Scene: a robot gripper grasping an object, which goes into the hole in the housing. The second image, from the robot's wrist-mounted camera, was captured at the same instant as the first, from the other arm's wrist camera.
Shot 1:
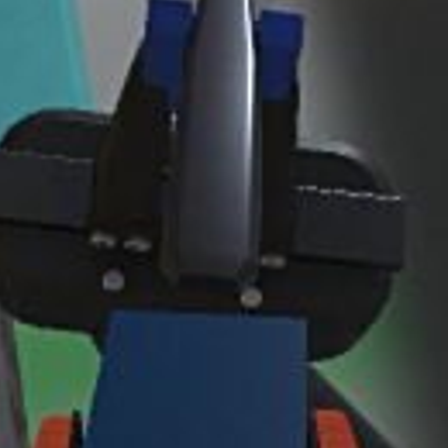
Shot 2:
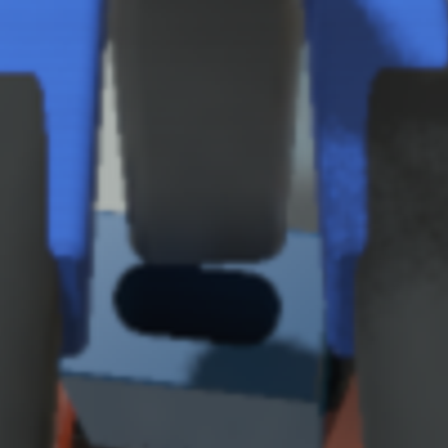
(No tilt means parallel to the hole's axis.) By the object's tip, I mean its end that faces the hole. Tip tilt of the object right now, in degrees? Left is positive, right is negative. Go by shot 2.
+2°

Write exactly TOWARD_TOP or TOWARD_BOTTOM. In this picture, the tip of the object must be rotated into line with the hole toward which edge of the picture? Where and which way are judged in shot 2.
TOWARD_TOP

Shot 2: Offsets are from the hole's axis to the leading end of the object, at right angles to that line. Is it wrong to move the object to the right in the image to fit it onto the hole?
Yes

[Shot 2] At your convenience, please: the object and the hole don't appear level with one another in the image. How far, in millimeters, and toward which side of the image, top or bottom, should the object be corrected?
Toward the bottom, 2.0 mm

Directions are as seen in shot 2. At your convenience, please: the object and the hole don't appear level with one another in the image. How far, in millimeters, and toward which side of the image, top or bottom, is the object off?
Toward the top, 2.0 mm

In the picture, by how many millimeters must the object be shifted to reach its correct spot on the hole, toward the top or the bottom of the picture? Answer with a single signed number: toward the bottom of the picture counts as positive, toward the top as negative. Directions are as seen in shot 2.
+2.0 mm

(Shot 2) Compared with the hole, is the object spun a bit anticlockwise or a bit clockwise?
anticlockwise

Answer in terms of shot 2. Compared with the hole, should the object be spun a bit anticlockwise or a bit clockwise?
clockwise
